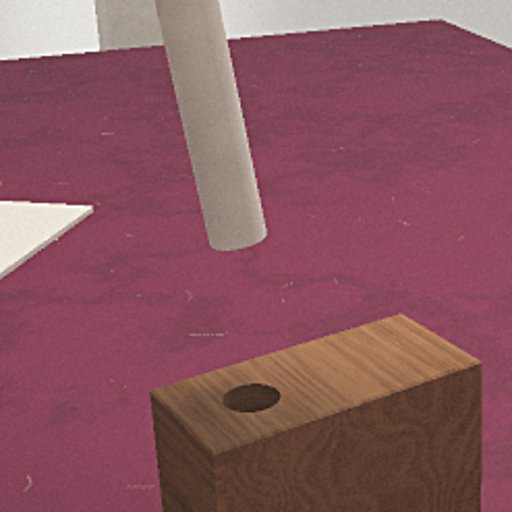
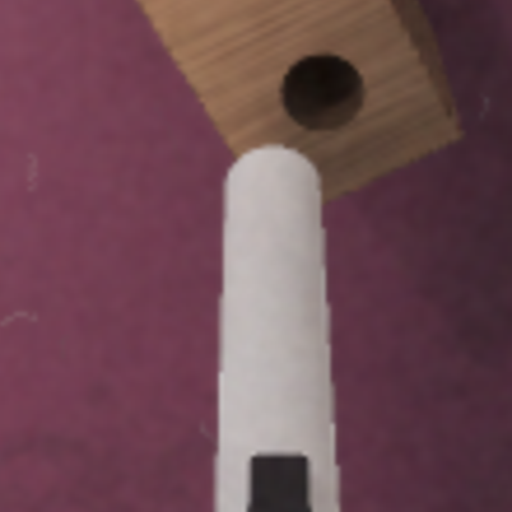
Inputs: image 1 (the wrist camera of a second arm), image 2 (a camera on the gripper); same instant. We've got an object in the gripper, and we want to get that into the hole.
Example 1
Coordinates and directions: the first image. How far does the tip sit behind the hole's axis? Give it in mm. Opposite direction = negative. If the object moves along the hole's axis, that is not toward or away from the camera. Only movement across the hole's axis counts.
+7

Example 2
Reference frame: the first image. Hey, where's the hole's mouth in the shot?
(251, 397)

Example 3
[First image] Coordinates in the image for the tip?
(238, 238)

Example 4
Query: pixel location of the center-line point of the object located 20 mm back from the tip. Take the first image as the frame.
(218, 146)

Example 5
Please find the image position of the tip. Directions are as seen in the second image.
(272, 187)

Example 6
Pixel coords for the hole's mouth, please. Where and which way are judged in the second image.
(322, 92)

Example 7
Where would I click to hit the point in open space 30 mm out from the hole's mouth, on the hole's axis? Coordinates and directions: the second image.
(328, 172)

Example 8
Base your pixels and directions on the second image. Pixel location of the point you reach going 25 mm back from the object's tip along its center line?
(274, 299)

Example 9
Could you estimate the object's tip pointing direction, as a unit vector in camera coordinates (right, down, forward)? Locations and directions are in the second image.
[-0.01, -0.72, 0.70]

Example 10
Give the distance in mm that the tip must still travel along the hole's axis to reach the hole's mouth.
33 mm

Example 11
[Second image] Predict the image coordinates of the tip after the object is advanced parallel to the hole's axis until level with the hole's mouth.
(273, 97)

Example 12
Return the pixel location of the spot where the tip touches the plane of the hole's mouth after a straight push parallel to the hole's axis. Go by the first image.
(248, 381)

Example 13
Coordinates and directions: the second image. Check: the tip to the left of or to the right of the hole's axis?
left

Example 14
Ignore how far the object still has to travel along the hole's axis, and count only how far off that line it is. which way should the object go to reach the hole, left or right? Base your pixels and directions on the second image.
right
